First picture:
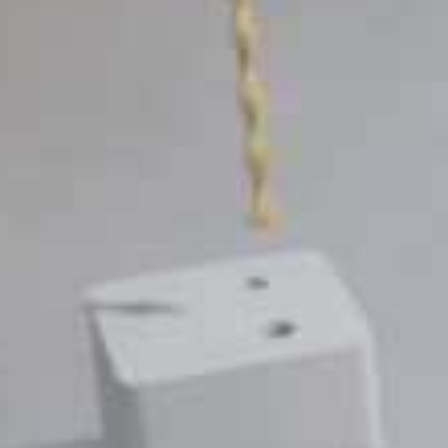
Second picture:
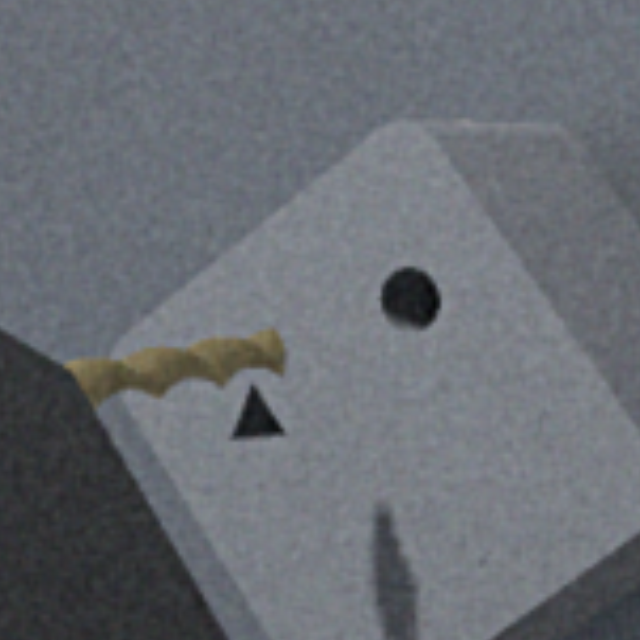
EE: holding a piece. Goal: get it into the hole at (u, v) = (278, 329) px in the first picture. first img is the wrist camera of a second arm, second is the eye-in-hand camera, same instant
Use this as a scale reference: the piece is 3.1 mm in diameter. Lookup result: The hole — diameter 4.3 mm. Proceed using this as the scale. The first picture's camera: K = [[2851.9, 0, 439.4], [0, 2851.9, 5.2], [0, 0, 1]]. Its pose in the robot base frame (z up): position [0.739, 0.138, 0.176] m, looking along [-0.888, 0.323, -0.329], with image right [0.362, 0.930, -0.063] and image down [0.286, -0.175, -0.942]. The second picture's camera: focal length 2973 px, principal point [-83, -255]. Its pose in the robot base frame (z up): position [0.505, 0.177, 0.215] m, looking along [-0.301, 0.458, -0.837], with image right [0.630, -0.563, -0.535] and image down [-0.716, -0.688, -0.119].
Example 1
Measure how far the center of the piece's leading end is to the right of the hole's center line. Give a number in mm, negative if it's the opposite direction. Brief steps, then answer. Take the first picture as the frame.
Leading end at [262, 225], hole at [278, 329]
Gap along the axis ≈ 11.5 mm
Pushed straight in, it lands at [270, 312]
Its miss has a component of 6.3 px left
Scale that way ≈ 8.29 px/mm
Offset = 6.3 / 8.29 = 0.8 mm
=> -0.8
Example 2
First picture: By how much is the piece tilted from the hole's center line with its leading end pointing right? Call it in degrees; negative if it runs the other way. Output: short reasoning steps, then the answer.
Leading end at [262, 225]
20 mm back along its center line: [245, 67]
If it were straight, that would be at [248, 69]
The difference has a component of 2.2 px left
At about 8.48 px/mm, that's 2.2 / 8.48 = 0.3 mm
Its back end leans asin(0.3 / 20) = 1° that way, so its leading end points right
=> 1
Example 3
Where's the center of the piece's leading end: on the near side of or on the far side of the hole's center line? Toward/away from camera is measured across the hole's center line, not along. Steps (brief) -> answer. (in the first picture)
The first picture: leading end at [262, 225], hole at [278, 329]
The second picture: leading end at [276, 352], hole at [410, 300]
Let g be the gap along the axis, d the offset away from the first picture's camera, and s the offset to the right in the first picture
s ≈ -0.8 mm
In the first picture it looks 12.7 mm out along the axis: 0.9 g + 0.43 d = 12.7
In the second picture it looks 8.8 mm out along the axis: 0.39 g + 0.87 d + 0.31 s = 8.8
Solving: g = 11.6 mm, d = 5.2 mm
=> far side
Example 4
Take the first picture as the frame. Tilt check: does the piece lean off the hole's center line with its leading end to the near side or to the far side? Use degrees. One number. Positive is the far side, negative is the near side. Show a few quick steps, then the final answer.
Leading end at [262, 225]
20 mm back along its center line: [245, 67]
If it were straight, that would be at [248, 69]
The difference has a component of 2.5 px to the far side
At about 2.92 px/mm, that's 2.5 / 2.92 = 0.9 mm
Its back end leans asin(0.9 / 20) = 3° that way, so its leading end points to the near side
=> -3
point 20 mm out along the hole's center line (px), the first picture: [264, 176]
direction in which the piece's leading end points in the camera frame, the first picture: [0.08, 0.95, 0.29]
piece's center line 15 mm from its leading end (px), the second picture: [160, 372]
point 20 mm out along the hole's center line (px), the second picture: [280, 312]
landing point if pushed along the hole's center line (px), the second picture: [350, 343]
